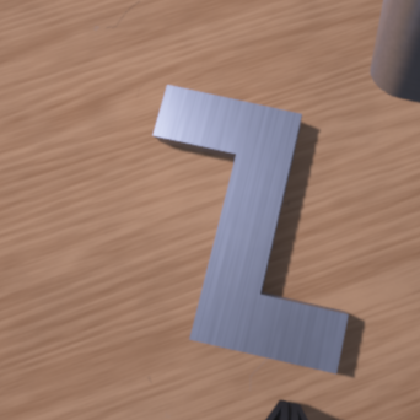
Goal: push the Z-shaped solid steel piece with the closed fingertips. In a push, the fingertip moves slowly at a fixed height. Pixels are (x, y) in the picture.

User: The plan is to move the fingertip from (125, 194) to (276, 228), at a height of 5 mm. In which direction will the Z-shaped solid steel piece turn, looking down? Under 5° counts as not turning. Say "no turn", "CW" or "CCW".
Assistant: no turn

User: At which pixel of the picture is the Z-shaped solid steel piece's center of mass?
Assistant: (249, 223)

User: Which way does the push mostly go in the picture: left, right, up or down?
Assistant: right
